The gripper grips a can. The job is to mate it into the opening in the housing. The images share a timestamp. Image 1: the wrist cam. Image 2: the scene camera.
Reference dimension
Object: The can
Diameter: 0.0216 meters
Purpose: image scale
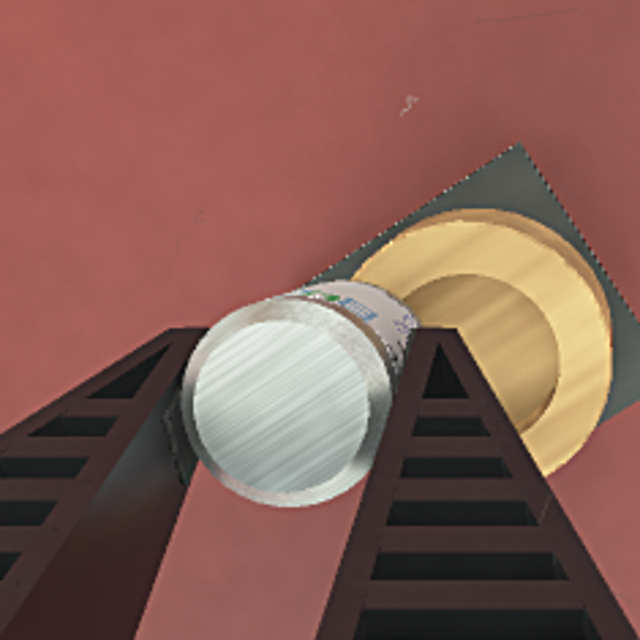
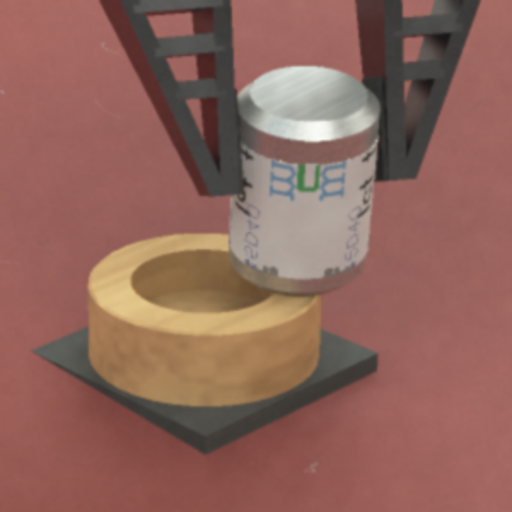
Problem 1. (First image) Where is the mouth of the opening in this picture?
(469, 362)

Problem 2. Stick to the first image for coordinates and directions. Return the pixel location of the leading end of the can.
(352, 362)

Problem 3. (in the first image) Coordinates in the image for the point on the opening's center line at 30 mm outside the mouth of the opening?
(430, 441)

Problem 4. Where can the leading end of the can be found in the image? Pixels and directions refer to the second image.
(296, 266)

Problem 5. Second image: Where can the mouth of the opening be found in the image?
(204, 280)

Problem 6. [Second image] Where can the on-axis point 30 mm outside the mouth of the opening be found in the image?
(207, 102)

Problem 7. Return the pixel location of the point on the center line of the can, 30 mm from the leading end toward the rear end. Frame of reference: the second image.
(308, 98)

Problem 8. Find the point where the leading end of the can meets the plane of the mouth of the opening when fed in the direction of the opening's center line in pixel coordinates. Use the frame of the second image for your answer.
(296, 273)

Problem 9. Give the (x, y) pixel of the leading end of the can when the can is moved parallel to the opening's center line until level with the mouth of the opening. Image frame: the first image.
(354, 360)

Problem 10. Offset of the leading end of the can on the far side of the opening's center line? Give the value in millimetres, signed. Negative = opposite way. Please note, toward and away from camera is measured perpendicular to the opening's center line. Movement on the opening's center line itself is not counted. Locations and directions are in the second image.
3.2

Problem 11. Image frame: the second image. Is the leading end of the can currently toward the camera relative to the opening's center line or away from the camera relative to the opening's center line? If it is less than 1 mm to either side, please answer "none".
away

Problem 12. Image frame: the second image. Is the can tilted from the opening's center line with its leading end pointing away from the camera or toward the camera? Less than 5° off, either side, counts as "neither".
away

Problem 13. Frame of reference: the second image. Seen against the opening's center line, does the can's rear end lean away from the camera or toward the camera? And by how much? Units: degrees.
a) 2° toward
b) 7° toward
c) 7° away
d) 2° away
b

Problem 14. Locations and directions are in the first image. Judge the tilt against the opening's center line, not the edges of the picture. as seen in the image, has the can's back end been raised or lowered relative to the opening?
it's been raised.
